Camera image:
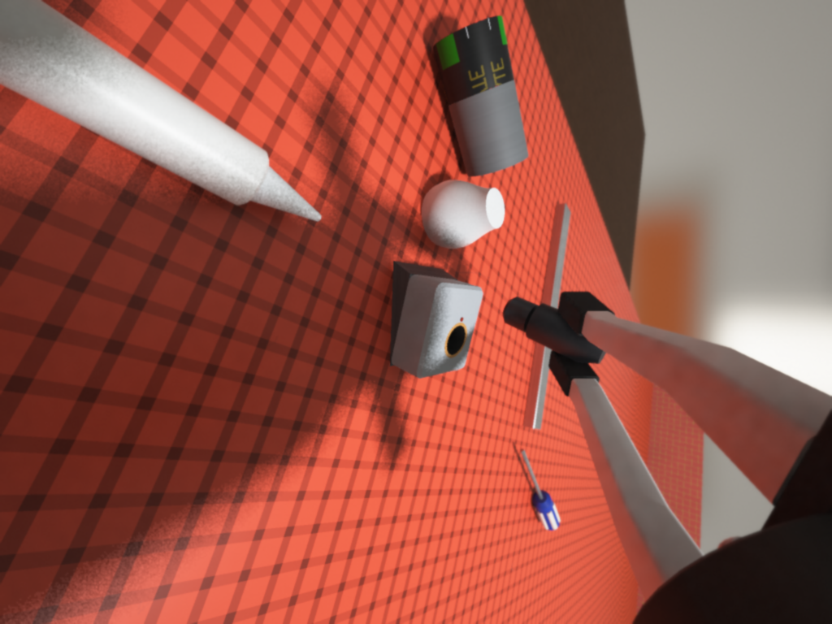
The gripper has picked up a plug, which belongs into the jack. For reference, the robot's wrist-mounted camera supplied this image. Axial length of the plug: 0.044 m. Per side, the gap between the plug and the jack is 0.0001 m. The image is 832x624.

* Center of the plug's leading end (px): (508, 308)
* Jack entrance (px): (456, 340)
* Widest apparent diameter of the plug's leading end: 21 px
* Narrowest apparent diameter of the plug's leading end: 8 px
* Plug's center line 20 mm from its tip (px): (548, 326)
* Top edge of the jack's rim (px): (461, 325)
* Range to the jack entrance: 15.7 cm
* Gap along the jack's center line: 10.8 mm
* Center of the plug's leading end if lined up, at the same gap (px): (476, 348)
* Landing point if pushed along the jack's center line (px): (488, 302)
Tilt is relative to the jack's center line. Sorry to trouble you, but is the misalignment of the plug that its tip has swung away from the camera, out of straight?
No
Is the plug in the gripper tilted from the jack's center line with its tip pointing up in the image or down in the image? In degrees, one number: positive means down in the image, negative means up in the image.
-6
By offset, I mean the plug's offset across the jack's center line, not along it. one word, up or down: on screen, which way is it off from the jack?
up
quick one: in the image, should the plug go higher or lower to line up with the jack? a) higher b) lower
b
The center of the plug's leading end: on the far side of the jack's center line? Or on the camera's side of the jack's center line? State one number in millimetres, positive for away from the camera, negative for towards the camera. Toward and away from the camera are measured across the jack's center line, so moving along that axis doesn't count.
16.2
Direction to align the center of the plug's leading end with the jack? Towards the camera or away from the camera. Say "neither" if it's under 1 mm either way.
Towards
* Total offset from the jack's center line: 26.9 mm
